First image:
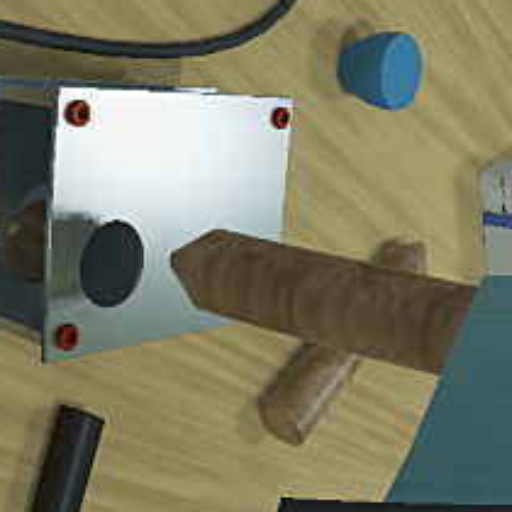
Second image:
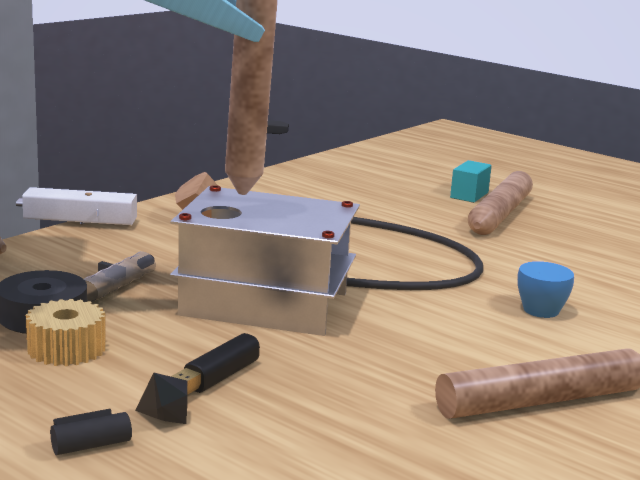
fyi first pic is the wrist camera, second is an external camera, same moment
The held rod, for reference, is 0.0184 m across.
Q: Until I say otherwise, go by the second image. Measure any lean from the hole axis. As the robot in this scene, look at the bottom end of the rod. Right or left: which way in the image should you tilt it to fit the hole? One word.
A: right
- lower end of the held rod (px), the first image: [175, 259]
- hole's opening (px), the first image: [112, 264]
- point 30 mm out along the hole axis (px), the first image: [211, 292]
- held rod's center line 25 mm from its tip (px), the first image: [264, 283]
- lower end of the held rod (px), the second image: [242, 193]
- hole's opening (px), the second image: [221, 212]
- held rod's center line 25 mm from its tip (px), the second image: [246, 143]
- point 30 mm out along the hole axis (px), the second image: [222, 152]
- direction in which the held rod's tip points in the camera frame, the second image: [-0.10, 0.93, 0.37]
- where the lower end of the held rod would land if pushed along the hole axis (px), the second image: [241, 213]
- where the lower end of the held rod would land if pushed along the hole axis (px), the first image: [143, 251]
